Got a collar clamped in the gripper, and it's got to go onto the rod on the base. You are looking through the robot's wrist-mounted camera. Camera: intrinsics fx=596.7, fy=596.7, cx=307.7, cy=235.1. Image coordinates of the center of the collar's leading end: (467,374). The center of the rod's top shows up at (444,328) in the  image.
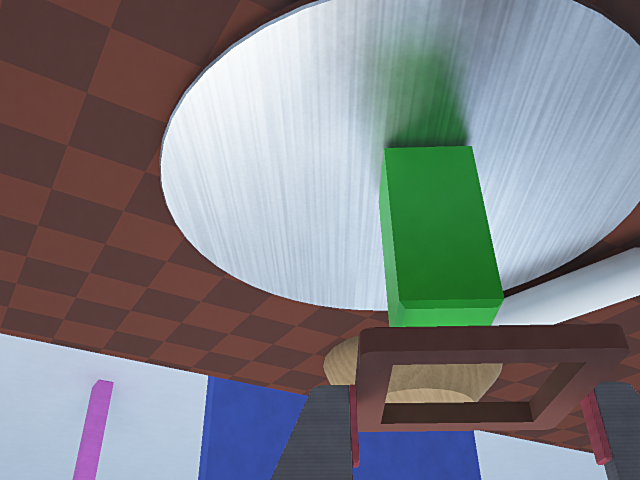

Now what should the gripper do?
It's lined up and straight, so guide it straight on.
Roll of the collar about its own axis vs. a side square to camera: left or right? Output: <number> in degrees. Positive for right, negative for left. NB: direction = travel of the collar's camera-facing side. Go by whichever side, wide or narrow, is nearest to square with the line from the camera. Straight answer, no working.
14
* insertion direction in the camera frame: [0.00, -0.82, 0.57]
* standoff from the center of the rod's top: 9.7 mm
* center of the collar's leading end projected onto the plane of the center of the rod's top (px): (460,327)
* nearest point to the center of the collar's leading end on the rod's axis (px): (451,375)
